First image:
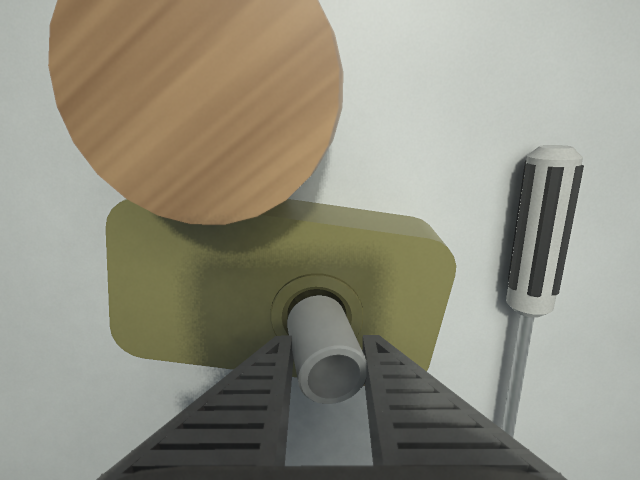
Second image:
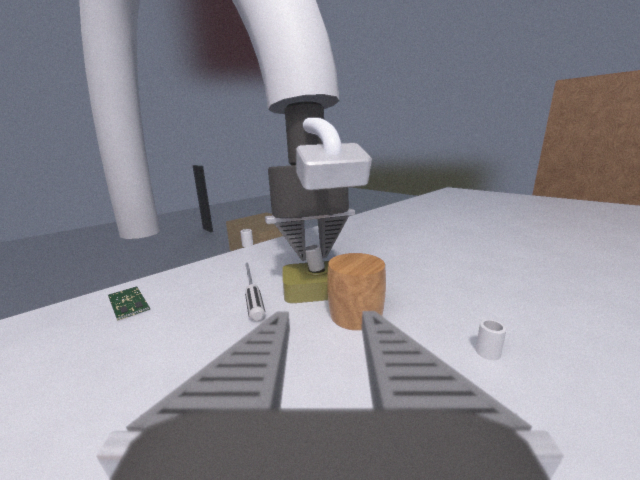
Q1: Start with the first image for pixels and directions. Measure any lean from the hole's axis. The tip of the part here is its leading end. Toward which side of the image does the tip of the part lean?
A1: Left
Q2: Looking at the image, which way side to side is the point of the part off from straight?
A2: Left
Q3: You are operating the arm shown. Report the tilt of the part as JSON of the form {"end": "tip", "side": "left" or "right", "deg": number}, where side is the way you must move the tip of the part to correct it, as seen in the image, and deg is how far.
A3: {"end": "tip", "side": "right", "deg": 11}
